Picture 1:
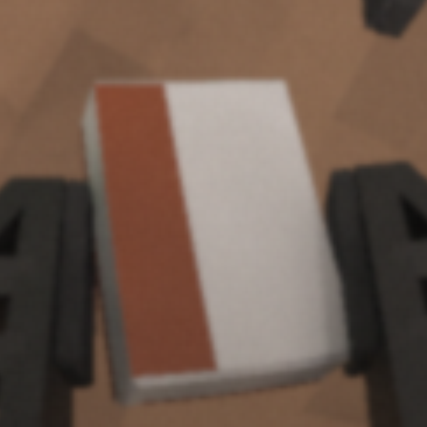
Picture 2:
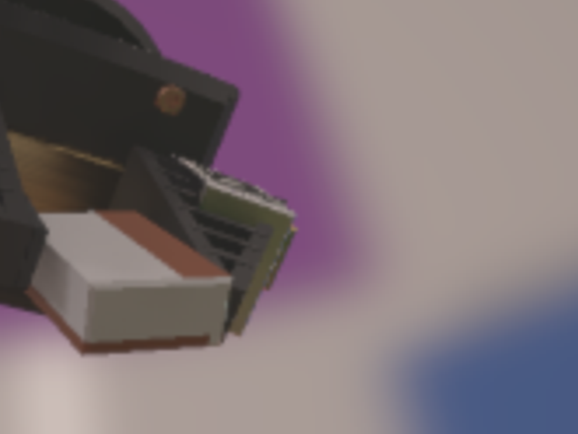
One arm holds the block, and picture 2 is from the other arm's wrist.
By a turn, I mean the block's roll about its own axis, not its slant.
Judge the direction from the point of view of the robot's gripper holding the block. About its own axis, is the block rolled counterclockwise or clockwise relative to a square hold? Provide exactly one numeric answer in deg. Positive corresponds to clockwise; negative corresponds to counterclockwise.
15
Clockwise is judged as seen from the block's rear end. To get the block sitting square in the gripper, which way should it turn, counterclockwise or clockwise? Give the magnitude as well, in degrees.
Counterclockwise, 15°
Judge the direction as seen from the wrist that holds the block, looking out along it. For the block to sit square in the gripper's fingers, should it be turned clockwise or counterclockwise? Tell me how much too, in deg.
Counterclockwise, 15°
